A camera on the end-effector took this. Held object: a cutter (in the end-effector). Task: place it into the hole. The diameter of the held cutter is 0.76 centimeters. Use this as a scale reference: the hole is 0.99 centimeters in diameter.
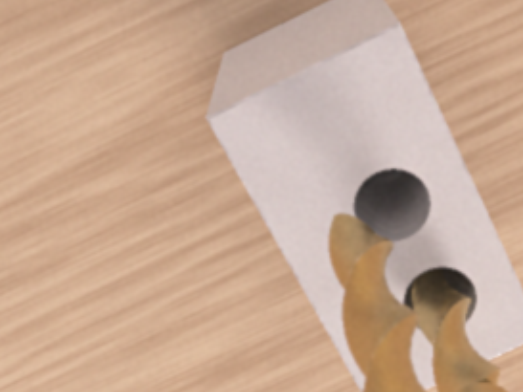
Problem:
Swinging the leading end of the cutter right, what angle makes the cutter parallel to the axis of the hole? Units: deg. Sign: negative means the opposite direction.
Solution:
+1
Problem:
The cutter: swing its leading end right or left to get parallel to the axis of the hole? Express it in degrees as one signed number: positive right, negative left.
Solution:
+1
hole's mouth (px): [392, 205]
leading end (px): [357, 234]
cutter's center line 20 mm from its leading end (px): [376, 304]
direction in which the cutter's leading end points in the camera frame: [-0.14, -0.37, 0.92]
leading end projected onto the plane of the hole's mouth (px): [353, 213]
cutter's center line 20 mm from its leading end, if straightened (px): [371, 305]
